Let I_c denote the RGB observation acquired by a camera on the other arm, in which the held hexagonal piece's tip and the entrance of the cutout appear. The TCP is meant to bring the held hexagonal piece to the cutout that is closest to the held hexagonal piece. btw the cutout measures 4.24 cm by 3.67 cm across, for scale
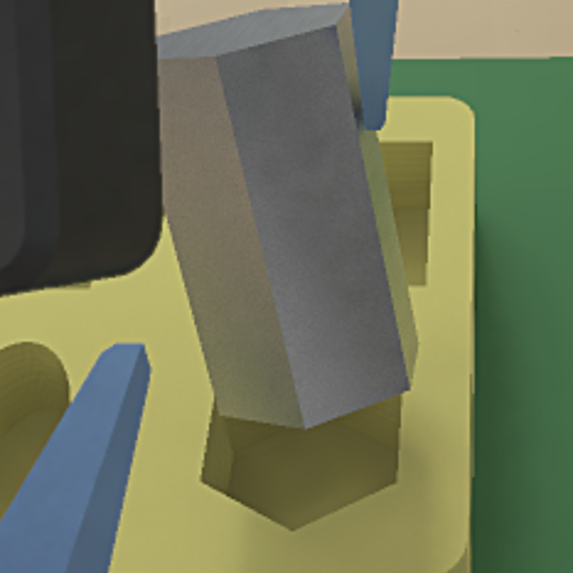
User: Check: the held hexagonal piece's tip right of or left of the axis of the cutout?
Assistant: right
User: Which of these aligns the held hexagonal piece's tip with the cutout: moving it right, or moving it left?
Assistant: left
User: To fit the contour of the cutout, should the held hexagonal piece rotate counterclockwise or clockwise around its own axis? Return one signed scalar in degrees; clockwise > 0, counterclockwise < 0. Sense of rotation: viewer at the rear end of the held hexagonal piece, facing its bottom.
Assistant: 1
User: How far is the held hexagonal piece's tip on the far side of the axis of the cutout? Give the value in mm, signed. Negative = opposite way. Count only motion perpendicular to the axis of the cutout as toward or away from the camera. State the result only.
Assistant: 2.2
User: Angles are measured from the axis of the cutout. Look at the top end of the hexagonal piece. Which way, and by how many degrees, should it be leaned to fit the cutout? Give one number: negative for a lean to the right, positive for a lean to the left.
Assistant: -3°
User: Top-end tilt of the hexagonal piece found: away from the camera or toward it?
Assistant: The top end is tilted 28° away from the camera.
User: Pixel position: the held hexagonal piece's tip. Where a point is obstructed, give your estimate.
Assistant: [322, 378]
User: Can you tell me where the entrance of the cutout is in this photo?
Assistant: [303, 435]
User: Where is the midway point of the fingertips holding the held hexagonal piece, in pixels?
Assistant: [255, 125]
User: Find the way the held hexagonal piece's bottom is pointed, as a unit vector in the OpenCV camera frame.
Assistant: [0.18, 0.90, 0.39]
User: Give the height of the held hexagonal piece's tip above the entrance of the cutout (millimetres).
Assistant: 13.2
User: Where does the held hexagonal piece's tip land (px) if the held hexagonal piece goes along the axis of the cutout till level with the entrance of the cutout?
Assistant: [329, 420]
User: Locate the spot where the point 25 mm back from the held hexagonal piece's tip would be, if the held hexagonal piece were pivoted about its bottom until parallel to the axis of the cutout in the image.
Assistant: [306, 287]
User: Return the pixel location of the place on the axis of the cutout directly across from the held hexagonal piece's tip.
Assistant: [294, 393]
